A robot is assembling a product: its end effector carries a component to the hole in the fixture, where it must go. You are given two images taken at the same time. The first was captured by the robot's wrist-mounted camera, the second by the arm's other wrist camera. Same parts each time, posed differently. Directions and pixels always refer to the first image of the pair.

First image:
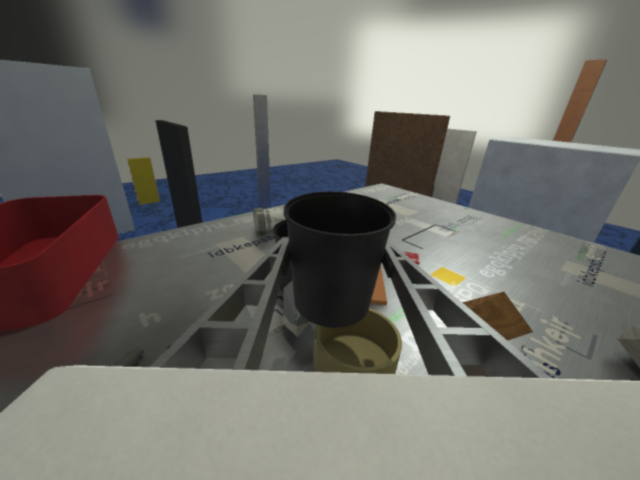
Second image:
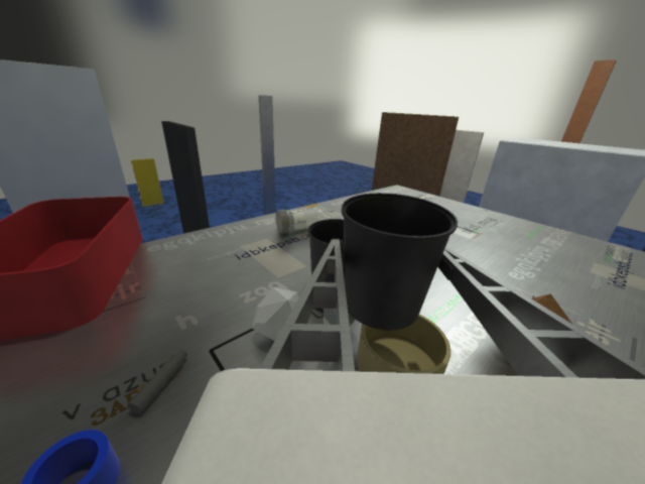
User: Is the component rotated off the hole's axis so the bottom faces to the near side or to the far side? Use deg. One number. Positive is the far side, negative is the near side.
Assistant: 2

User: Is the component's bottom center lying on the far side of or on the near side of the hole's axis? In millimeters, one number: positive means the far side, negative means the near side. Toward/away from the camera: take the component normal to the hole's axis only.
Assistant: 0.8

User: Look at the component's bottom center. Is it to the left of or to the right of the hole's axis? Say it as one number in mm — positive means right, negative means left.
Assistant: -19.6

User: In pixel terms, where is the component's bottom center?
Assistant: (331, 299)

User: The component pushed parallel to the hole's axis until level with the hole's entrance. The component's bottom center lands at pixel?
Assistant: (329, 328)

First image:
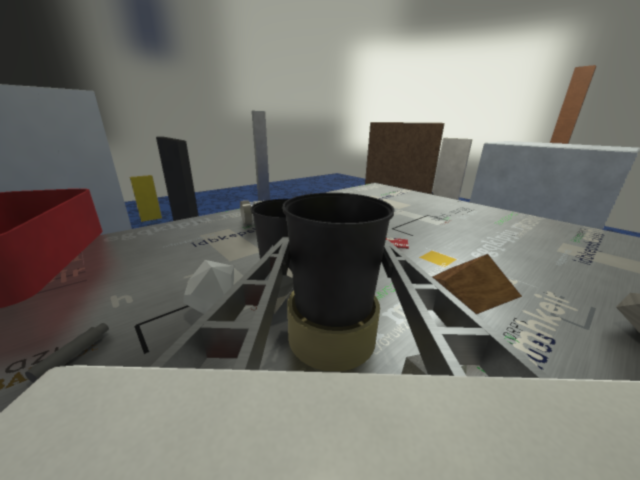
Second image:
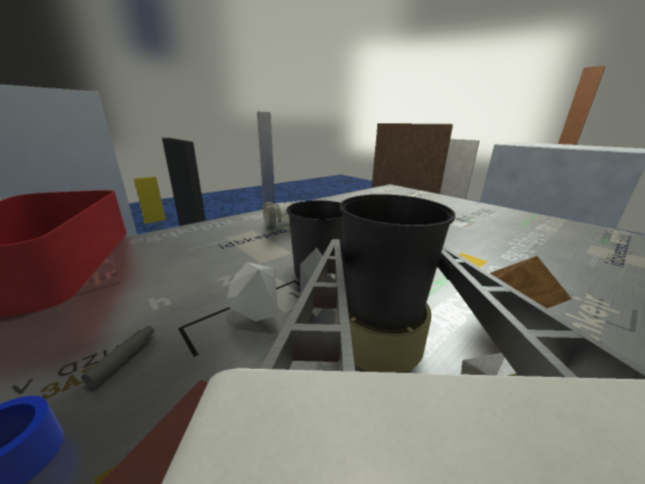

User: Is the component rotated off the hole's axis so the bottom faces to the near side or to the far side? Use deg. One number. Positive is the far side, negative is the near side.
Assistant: 0

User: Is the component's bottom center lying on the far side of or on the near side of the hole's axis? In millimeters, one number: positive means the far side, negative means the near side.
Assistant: 0.0

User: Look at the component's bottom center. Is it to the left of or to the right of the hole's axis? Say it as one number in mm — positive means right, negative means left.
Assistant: 0.0

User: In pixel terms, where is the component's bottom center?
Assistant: (333, 300)

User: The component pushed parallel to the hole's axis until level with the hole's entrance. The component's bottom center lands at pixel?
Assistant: (333, 301)
